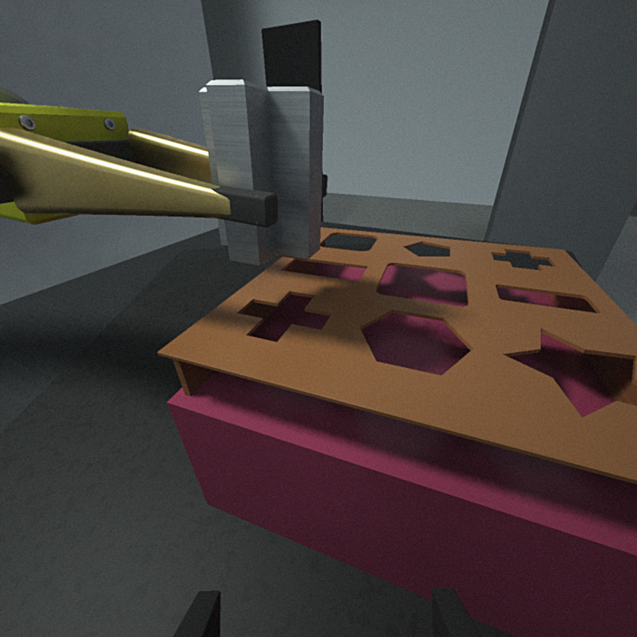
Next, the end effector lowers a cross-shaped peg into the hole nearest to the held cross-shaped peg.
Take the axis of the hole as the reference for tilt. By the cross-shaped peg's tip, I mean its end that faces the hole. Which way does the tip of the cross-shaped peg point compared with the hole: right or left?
Left

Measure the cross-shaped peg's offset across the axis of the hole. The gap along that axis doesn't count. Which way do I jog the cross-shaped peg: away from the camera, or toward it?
toward

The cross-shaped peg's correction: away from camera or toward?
Toward the camera.

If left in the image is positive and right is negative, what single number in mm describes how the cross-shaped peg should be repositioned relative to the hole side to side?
-3.1 mm

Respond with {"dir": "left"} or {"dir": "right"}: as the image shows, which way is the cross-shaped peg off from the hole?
{"dir": "left"}
